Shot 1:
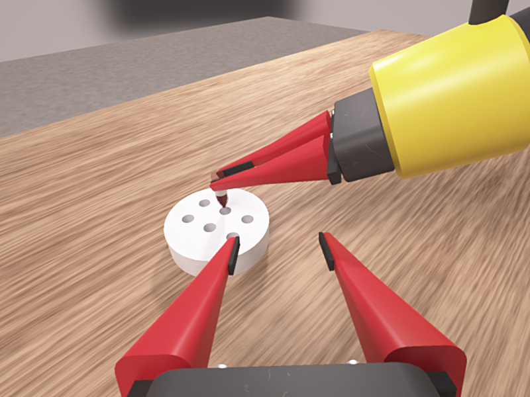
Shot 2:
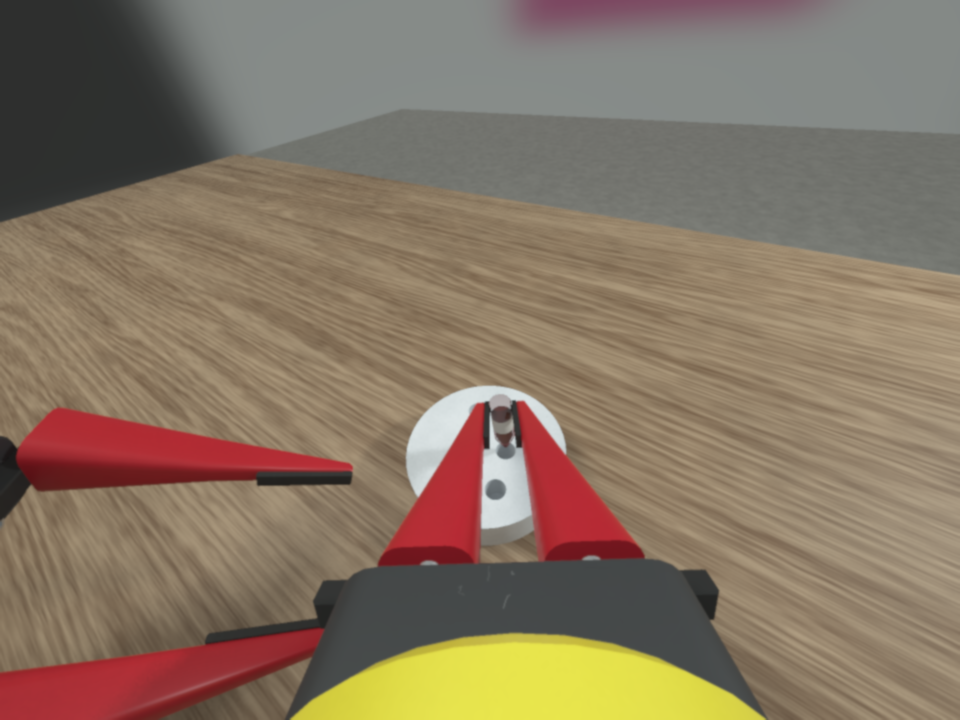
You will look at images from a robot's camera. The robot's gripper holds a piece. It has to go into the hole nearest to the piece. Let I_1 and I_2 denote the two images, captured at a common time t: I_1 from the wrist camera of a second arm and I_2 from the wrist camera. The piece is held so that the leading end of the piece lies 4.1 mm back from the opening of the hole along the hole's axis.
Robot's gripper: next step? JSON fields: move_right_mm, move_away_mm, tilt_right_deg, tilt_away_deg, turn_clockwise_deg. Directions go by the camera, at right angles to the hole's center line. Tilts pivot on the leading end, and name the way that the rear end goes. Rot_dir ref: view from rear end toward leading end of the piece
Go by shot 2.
{"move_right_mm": -0.3, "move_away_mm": -0.6, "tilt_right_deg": 3, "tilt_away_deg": -2, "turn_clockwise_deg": 0}

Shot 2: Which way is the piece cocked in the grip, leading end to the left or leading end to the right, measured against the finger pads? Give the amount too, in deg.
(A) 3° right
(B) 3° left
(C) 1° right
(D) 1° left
A
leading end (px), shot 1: (224, 207)
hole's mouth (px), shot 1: (225, 210)
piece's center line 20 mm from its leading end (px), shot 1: (220, 190)
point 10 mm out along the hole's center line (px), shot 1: (224, 202)
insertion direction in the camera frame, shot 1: [0.01, 0.76, 0.65]
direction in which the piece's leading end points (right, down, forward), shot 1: [0.06, 0.73, 0.68]
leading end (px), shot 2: (505, 445)
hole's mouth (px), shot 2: (505, 450)
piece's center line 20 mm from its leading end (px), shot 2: (502, 423)
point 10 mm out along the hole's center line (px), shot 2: (505, 440)
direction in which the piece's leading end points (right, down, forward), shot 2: [0.12, 0.74, 0.67]
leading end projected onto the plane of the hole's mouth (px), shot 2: (506, 449)
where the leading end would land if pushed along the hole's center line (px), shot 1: (224, 210)

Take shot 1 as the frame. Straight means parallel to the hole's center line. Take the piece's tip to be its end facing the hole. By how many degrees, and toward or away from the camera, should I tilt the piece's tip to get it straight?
2 degrees, toward the camera.

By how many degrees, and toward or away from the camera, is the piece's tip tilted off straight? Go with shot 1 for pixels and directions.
2 degrees, away from the camera.

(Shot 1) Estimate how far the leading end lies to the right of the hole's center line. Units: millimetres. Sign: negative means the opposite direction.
-0.4
